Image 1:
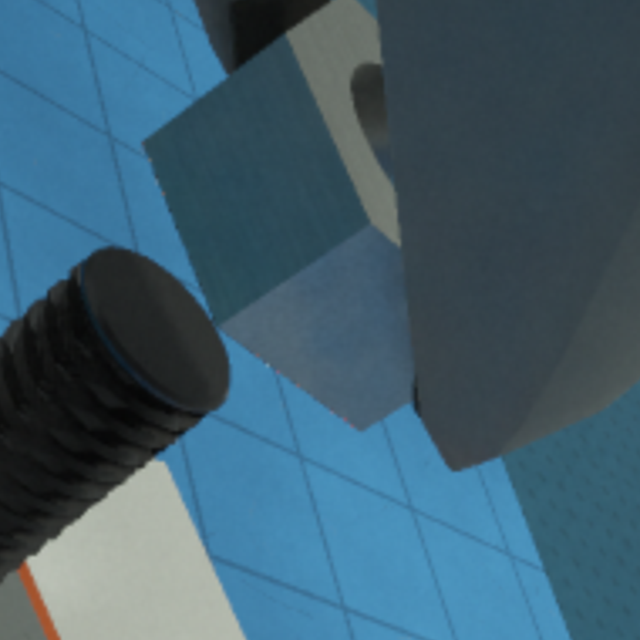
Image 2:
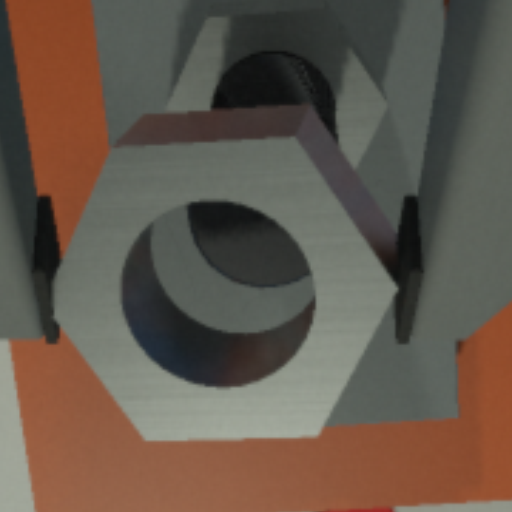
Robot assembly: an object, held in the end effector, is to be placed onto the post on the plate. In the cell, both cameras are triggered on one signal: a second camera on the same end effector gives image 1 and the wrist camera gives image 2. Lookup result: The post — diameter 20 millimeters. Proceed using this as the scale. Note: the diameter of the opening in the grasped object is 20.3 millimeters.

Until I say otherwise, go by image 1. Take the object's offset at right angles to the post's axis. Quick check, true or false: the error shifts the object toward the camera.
True
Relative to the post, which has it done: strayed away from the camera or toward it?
toward
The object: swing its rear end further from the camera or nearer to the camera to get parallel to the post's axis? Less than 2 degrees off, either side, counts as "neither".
Further
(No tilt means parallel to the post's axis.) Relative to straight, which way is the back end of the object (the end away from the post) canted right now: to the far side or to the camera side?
Camera side
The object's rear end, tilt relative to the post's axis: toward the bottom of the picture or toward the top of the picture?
Down
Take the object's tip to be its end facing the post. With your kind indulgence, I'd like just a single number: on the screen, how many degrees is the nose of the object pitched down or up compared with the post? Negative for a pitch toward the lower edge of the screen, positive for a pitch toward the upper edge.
+5°
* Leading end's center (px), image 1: [282, 256]
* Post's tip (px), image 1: [163, 323]
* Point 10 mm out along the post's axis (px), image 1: [236, 263]
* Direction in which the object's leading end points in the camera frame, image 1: [-0.76, 0.50, 0.41]
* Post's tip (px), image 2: [265, 214]
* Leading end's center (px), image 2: [239, 249]
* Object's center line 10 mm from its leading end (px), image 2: [226, 275]
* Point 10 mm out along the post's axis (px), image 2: [263, 237]
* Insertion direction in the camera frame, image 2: [0.04, -0.37, 0.93]
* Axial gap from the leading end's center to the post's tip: 14.7 mm
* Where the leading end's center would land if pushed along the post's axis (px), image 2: [243, 214]
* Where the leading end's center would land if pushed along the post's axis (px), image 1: [173, 346]
